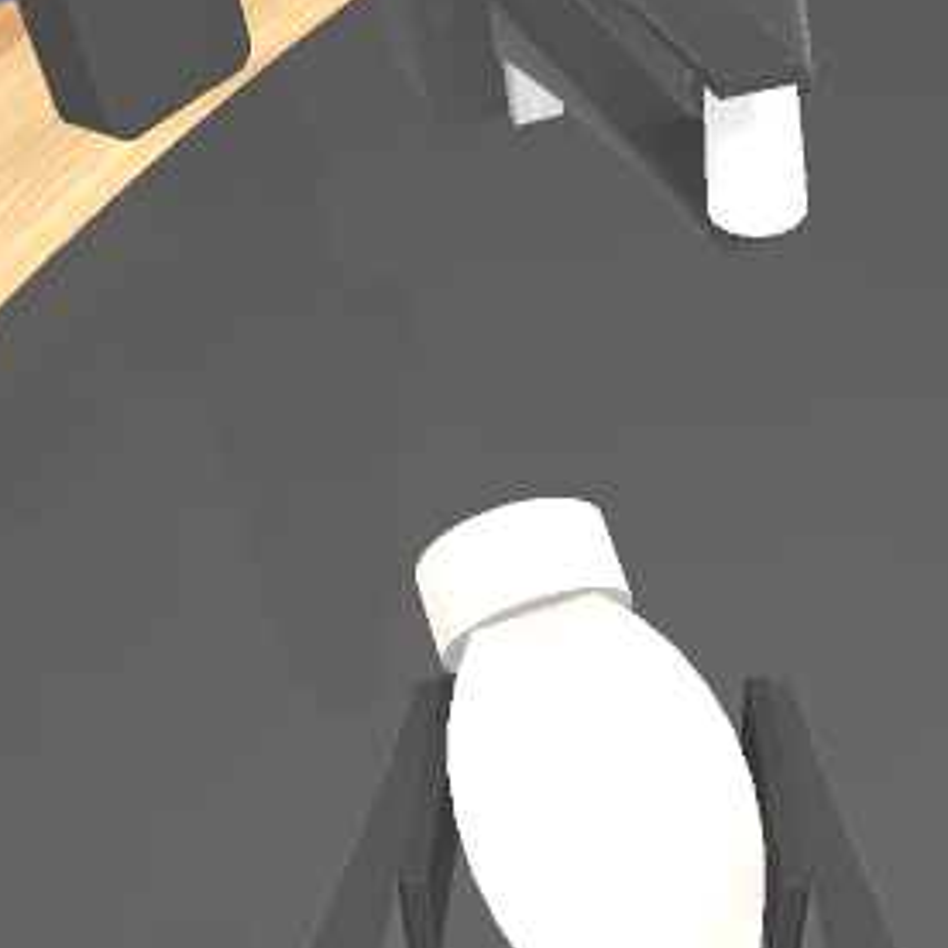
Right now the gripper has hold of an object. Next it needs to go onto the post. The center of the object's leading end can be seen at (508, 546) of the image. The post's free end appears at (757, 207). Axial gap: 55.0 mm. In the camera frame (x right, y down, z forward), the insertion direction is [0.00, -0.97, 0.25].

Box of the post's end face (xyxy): [707, 176, 807, 236]
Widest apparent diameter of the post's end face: 100 px
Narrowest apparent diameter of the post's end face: 60 px
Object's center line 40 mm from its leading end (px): (633, 910)
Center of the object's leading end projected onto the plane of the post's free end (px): (531, 144)
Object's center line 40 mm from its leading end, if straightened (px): (497, 932)
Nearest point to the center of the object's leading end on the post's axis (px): (774, 589)

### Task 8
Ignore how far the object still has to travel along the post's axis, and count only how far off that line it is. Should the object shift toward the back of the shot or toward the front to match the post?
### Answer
Toward the back

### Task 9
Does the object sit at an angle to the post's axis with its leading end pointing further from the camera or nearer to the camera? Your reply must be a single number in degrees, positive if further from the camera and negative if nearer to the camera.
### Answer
0.7

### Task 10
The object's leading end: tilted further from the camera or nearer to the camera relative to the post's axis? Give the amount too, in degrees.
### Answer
Further, 0.7°
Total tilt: 19.4°
